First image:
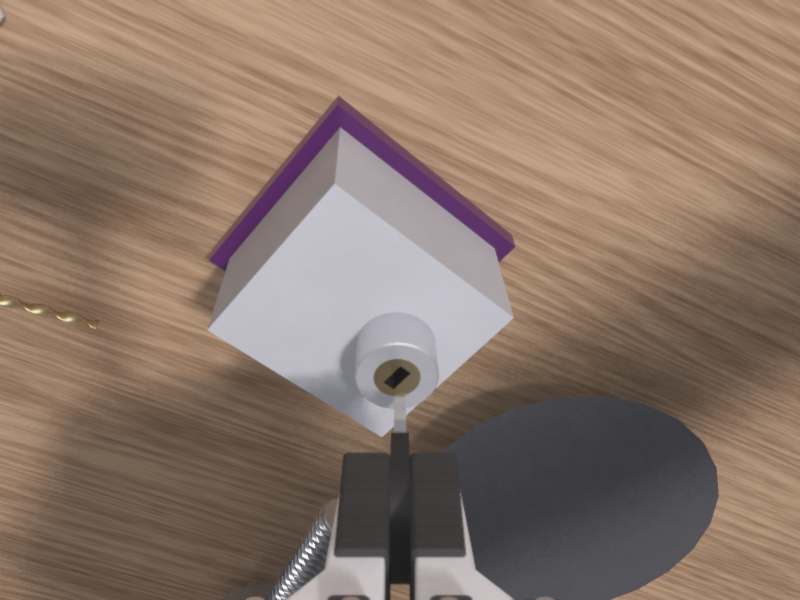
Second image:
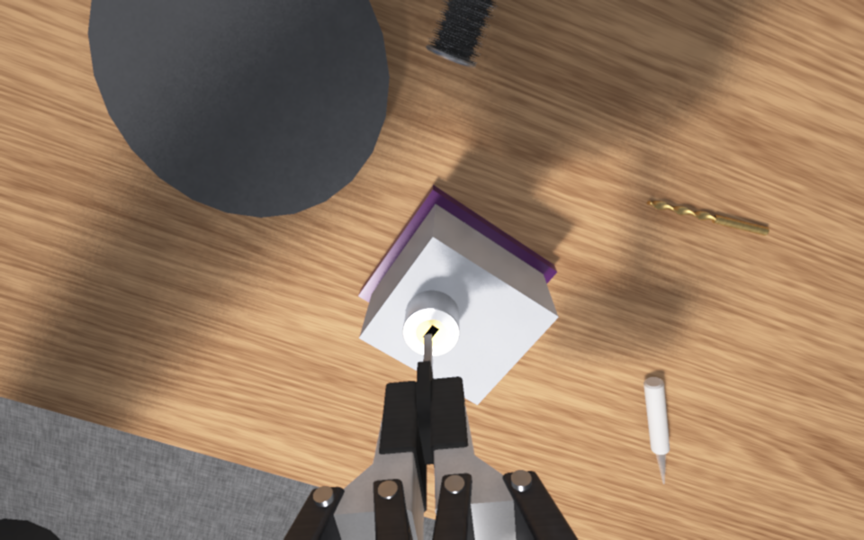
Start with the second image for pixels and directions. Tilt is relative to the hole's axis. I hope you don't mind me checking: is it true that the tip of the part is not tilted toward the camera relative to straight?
No
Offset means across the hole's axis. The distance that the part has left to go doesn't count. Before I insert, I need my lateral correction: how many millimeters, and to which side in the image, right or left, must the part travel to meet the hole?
1 mm, right
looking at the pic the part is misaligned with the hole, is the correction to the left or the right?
to the right
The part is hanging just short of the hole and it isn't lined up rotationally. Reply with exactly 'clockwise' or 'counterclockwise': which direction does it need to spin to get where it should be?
clockwise
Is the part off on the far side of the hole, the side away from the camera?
No
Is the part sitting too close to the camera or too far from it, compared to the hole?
Too close
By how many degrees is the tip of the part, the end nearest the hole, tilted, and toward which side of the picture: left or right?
2° to the left
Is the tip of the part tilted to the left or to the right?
The tip is tilted to the left.
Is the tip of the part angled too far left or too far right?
Too far left
